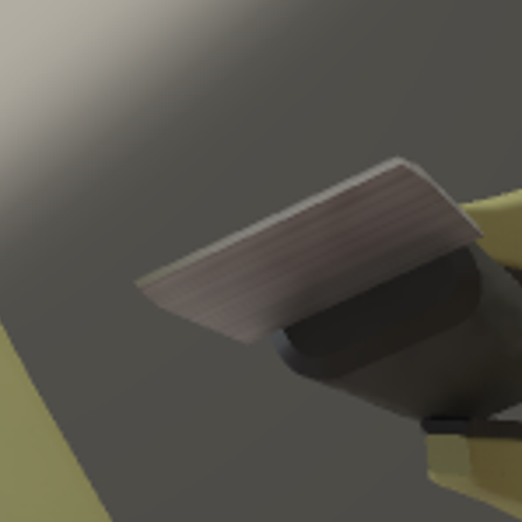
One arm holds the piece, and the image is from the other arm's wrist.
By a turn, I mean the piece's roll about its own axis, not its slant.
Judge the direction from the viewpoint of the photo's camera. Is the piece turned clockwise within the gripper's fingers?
no
